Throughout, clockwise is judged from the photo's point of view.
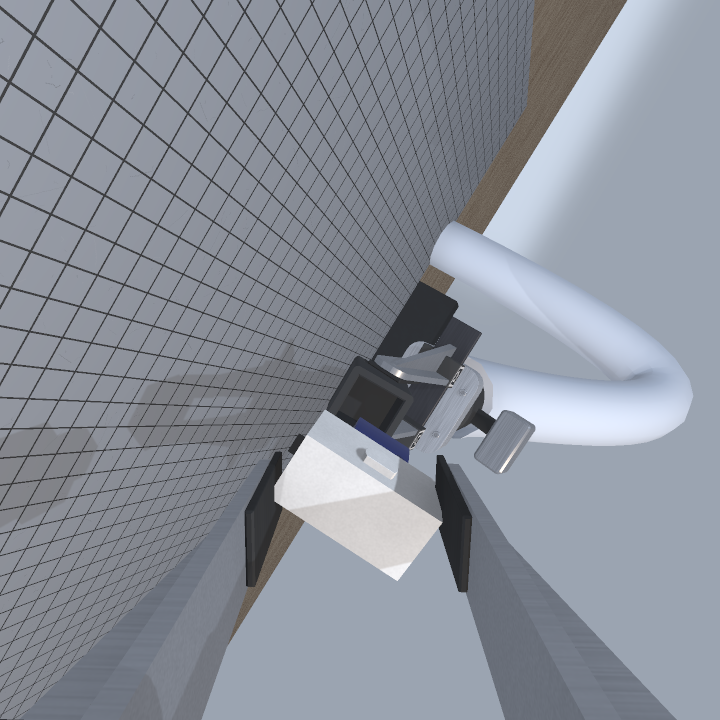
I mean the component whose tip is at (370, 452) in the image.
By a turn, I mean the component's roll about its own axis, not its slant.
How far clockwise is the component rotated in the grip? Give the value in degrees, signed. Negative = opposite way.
31

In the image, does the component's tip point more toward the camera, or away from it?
away
